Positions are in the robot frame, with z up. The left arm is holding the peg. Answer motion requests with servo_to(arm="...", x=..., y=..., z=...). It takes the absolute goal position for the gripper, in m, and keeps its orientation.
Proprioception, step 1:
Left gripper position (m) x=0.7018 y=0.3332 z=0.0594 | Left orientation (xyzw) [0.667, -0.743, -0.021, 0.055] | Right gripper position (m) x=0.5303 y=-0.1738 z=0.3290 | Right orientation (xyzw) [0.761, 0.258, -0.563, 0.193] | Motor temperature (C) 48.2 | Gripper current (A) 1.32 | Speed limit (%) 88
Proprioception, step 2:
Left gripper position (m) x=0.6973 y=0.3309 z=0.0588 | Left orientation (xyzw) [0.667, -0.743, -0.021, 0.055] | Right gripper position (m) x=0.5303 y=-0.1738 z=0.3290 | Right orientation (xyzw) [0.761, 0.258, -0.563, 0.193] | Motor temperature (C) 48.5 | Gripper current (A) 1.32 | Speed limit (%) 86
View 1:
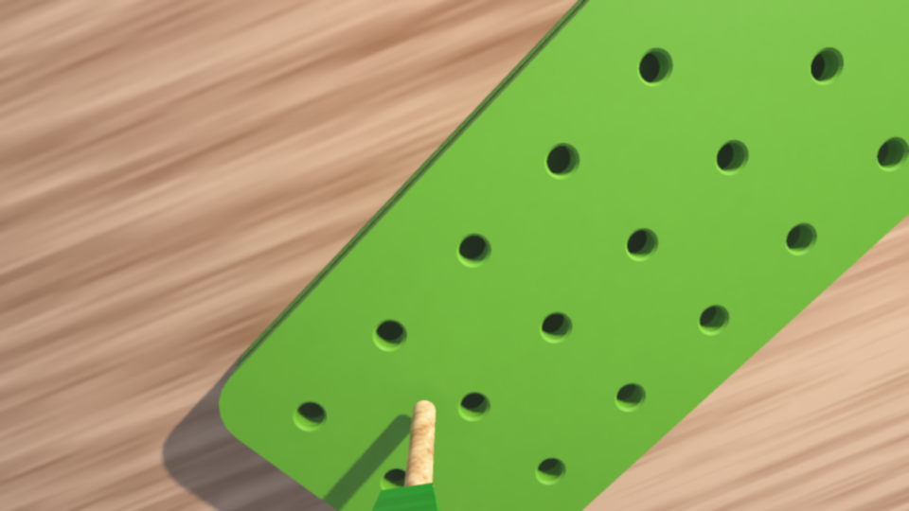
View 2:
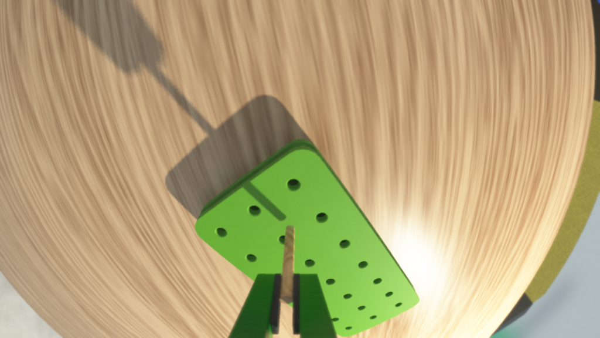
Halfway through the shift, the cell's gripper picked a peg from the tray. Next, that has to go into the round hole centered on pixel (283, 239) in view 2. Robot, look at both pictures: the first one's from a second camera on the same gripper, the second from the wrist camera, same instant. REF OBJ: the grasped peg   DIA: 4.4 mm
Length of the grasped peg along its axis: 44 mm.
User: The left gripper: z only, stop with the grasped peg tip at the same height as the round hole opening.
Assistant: servo_to(arm="left", x=0.6973, y=0.3309, z=0.0555)
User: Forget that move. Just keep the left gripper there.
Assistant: servo_to(arm="left", x=0.6973, y=0.3309, z=0.0588)
